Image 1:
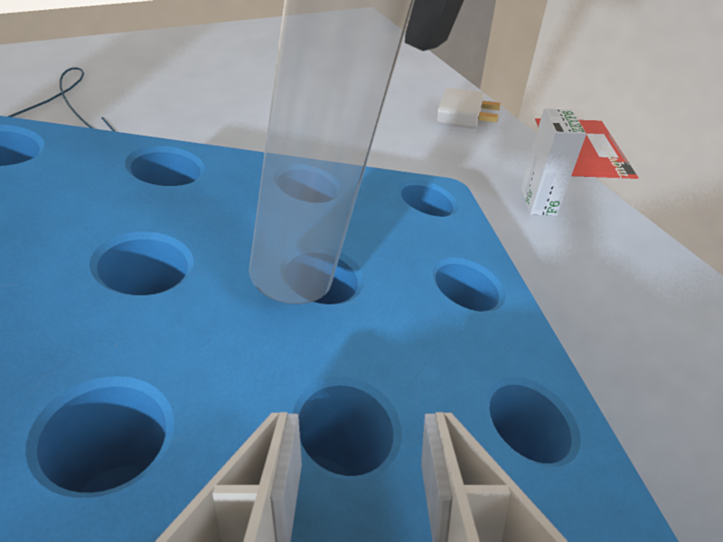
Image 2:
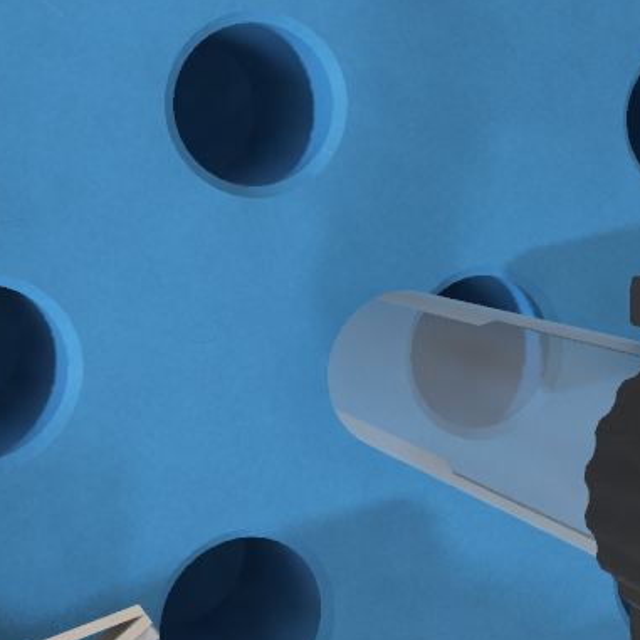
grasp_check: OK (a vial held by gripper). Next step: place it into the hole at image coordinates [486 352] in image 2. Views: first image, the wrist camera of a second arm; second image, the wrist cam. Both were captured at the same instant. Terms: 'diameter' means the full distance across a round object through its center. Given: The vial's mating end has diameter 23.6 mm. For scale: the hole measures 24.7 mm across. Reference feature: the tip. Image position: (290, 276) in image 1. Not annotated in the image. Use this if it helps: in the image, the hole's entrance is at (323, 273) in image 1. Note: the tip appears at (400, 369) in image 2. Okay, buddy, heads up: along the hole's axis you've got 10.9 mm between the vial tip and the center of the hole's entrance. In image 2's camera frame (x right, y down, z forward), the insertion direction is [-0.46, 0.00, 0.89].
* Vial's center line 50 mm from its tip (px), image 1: (325, 111)
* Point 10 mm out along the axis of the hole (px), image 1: (329, 250)
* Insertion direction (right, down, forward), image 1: [-0.25, 0.73, 0.64]
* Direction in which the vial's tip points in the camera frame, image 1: [-0.25, 0.73, 0.64]
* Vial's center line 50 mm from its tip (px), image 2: (560, 425)
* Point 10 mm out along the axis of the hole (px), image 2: (513, 360)
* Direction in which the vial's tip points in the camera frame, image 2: [-0.46, 0.00, 0.89]
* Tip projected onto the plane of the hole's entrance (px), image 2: (374, 360)
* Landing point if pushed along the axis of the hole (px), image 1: (285, 302)

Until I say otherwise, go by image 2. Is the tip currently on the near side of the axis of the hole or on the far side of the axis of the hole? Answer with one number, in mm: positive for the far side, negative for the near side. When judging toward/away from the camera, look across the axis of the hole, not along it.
-18.1

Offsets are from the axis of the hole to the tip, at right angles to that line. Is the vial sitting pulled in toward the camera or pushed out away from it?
Pulled in toward the camera, 18.1 mm.
